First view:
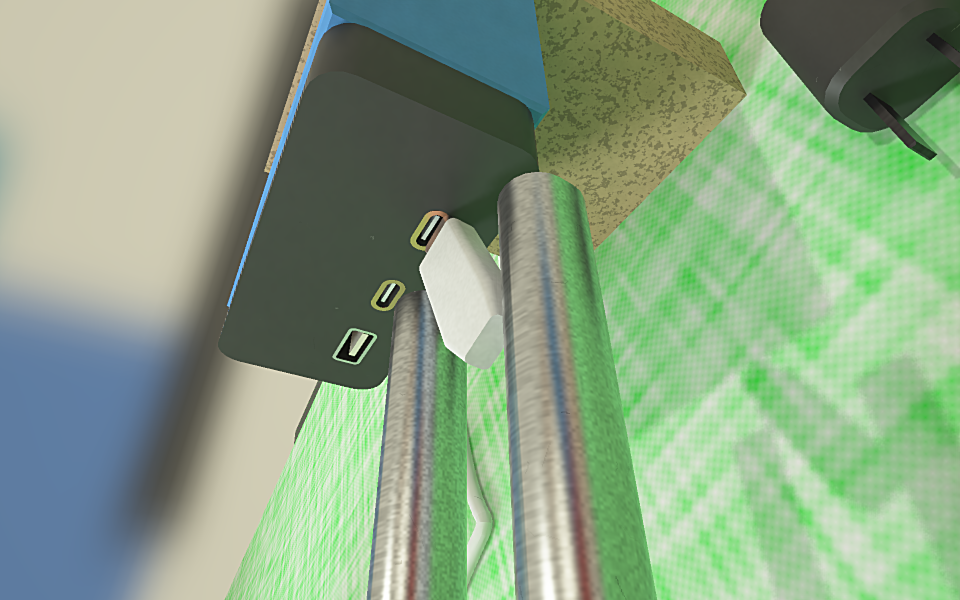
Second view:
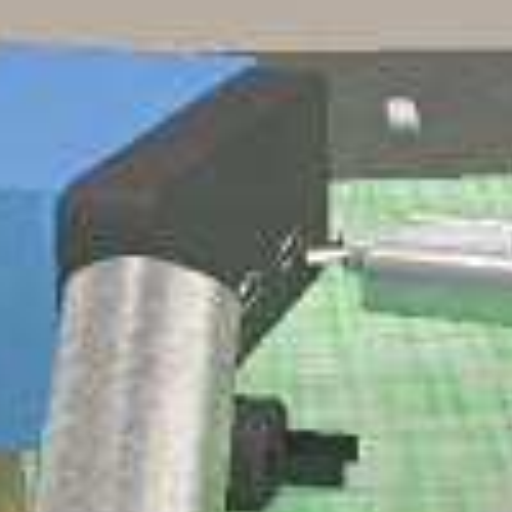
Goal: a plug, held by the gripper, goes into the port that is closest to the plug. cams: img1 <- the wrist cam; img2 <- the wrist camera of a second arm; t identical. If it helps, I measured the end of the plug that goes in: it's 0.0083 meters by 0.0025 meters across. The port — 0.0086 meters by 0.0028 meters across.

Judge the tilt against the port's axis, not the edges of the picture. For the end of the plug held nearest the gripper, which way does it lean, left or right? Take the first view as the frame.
right
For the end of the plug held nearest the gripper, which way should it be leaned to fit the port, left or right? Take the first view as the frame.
left
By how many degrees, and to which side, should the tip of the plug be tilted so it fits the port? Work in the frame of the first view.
10° to the right
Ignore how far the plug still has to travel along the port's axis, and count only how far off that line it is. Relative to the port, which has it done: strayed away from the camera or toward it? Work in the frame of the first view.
toward
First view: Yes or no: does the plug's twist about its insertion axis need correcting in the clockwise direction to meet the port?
No
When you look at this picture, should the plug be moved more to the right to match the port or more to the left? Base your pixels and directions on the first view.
left
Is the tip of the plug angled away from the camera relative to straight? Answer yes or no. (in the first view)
yes
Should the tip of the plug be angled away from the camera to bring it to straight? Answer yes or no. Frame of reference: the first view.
no
